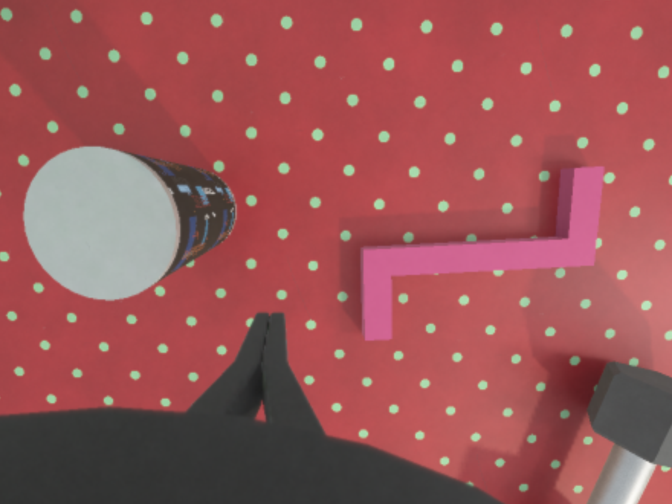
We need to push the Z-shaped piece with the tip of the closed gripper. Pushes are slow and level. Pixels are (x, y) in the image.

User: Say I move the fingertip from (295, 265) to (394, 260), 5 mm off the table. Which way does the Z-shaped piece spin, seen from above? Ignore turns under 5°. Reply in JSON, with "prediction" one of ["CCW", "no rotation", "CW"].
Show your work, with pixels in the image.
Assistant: In the image, it goes mostly right.
The center of mass is at (474, 256).
The push's line passes through the center of mass.
Pushing right, through the center of mass, slides it with almost no turn.
Answer: {"prediction": "no rotation"}
